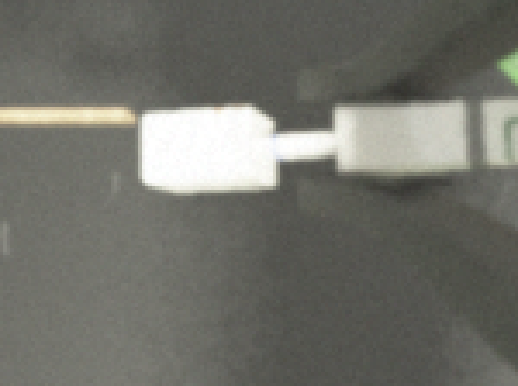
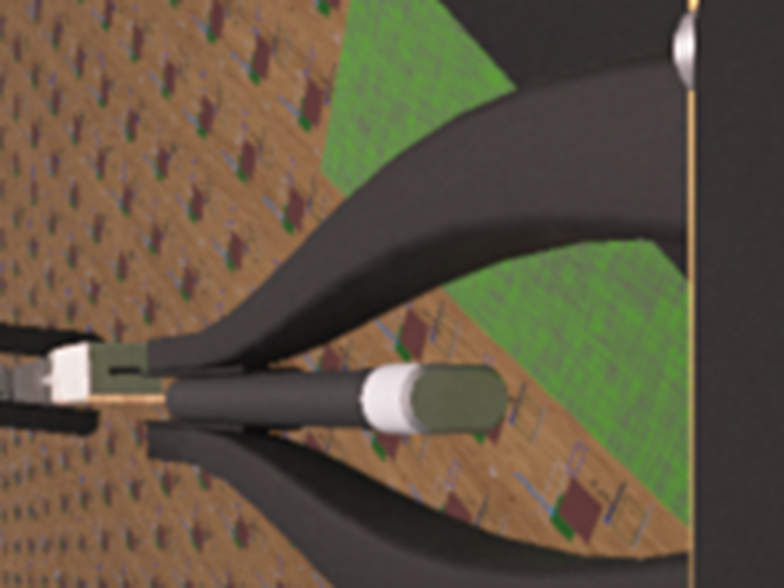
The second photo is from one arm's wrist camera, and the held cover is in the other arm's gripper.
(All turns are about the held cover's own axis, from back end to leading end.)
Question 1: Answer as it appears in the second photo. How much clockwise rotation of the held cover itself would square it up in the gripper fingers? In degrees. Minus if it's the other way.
8
